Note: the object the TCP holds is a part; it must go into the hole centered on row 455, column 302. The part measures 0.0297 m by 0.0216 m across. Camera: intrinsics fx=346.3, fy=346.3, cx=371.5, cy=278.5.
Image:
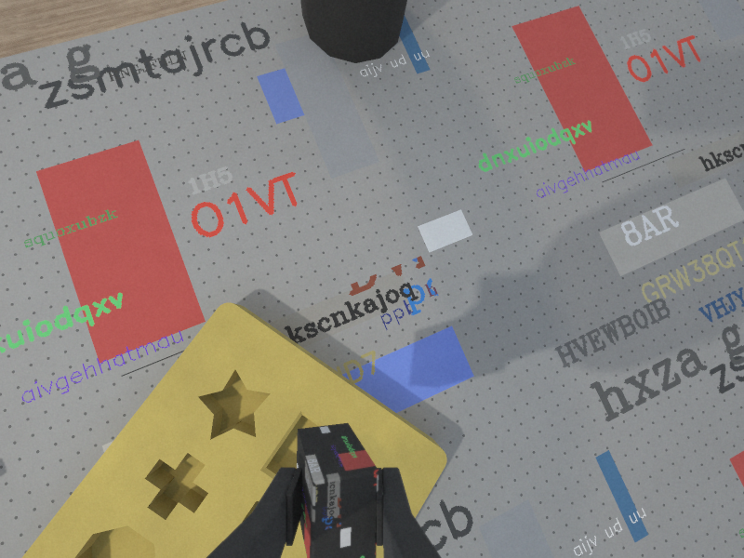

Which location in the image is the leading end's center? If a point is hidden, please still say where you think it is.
(322, 459)

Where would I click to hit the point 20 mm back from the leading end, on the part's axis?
(332, 487)

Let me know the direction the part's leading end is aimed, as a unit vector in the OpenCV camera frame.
[-0.33, -0.02, 0.94]

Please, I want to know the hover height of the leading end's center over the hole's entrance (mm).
57.7 mm

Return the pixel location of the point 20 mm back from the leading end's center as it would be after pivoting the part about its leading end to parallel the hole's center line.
(319, 479)

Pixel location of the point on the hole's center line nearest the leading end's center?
(289, 504)

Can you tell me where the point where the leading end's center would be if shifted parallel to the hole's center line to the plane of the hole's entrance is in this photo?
(325, 423)

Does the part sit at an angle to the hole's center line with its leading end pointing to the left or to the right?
left

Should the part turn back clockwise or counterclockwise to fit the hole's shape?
clockwise

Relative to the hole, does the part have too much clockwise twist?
No.

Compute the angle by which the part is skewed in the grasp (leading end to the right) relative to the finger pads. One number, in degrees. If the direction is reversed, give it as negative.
-19.4

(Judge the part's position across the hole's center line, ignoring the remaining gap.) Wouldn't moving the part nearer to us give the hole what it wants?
No

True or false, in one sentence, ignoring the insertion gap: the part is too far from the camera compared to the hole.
False, it is not too far from the camera.

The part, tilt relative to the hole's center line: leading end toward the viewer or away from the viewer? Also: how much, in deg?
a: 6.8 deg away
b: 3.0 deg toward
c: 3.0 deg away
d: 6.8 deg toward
d

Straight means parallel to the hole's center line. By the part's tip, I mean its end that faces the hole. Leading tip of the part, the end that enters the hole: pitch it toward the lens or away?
Away

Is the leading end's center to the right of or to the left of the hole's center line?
right
